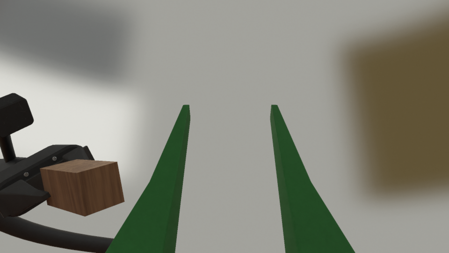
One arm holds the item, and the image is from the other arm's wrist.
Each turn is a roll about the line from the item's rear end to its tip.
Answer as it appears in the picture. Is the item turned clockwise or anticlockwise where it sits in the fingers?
Clockwise
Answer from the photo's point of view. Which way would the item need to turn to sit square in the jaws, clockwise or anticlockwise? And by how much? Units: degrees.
17° anticlockwise
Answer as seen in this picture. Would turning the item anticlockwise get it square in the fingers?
Yes
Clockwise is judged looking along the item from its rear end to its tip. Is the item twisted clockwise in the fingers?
No
